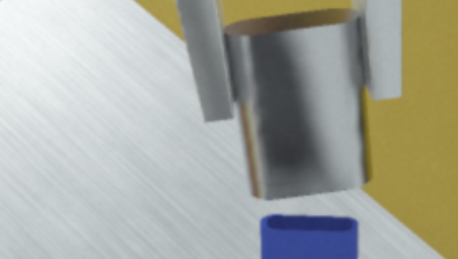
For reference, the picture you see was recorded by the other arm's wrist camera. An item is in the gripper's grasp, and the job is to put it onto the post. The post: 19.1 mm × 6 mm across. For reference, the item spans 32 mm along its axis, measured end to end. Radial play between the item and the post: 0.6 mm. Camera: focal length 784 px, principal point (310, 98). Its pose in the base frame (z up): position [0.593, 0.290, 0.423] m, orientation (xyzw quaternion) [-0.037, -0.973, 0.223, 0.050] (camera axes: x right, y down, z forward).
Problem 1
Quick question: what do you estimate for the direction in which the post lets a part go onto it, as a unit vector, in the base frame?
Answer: [0.00, 0.67, -0.74]
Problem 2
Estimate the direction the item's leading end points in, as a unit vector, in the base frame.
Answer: [-0.10, 0.68, -0.73]
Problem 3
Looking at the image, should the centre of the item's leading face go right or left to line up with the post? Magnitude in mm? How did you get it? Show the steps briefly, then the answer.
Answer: Leading end at (310, 182), post at (309, 223)
Gap along the axis ≈ 9.3 mm
Pushed straight on, it lands at (310, 224)
Its miss has a component of 1.5 px right
Scale that way ≈ 5.18 px/mm
Offset = 1.5 / 5.18 = 0.3 mm
Answer: left, 0.3 mm
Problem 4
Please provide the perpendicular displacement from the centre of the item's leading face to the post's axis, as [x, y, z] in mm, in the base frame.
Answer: [0.2, -0.5, -0.5]
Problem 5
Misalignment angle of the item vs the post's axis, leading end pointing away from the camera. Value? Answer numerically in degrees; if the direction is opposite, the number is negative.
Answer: 0
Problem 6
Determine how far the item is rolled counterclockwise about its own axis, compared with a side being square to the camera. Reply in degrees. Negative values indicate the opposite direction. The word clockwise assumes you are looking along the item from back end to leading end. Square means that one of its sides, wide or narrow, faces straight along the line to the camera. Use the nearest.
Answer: 2
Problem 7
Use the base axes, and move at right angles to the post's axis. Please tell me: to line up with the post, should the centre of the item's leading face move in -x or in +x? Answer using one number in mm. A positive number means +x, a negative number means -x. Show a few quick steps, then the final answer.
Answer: Move right ≈ -0.3 mm, along [-0.99, 0.09, 0.08]
Move away from the camera ≈ 0.6 mm, along [-0.12, -0.74, -0.67]
x: -0.3 × -0.99 + 0.6 × -0.12 = 0.2 mm
Answer: 0.2
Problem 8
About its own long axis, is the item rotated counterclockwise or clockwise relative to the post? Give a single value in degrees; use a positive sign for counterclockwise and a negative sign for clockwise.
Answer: 9
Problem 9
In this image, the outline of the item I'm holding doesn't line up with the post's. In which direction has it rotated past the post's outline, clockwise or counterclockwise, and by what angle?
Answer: Counterclockwise, 9°.
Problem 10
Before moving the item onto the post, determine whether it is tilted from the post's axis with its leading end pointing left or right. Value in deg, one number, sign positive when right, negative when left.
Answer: 6
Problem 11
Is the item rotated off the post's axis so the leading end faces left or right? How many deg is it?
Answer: right, 6°
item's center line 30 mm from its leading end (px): (292, 29)
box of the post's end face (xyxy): [260, 214, 358, 232]
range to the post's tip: 15.3 cm
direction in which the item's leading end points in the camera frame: [0.10, 0.92, 0.37]
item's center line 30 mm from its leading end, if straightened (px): (310, 29)
